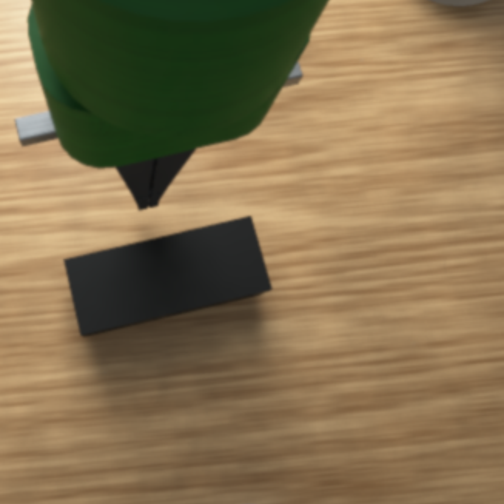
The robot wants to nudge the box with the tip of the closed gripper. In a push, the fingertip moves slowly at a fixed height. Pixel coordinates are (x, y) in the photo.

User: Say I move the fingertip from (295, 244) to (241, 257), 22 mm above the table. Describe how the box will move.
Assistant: It slides along with almost no turn.
